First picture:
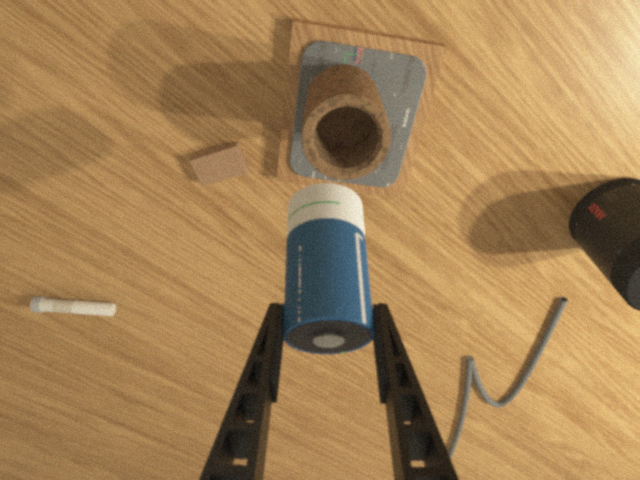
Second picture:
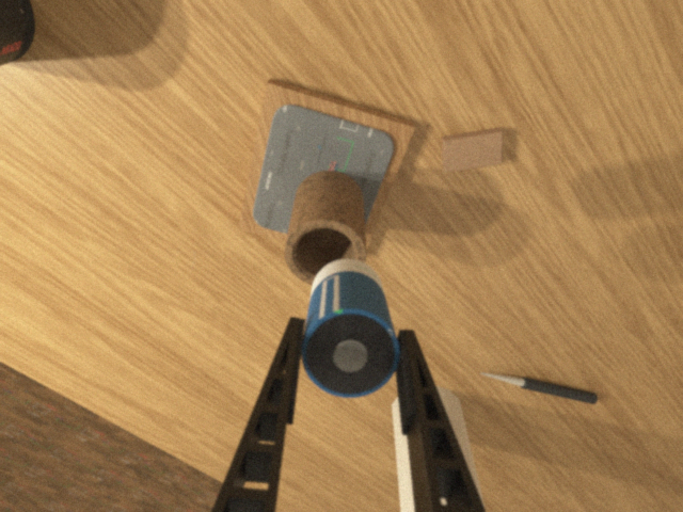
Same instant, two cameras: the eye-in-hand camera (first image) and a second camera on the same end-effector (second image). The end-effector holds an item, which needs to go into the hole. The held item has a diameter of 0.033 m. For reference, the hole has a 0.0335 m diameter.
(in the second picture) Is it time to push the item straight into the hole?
No. Tilt the item's tail end 19.5° farther from the camera, pivoting on its tip. Shift the item 11.9 mm left and 12.0 mm farther from the camera. Then push it straight in.
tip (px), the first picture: (324, 208)
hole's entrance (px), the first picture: (346, 140)
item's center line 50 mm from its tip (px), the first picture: (327, 310)
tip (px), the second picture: (347, 293)
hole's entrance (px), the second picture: (325, 255)
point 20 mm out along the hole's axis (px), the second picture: (323, 277)
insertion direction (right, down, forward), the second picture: [0.01, -0.57, 0.82]
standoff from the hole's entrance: 46.8 mm
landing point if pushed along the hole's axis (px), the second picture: (347, 238)
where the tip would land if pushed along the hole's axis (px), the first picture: (325, 163)
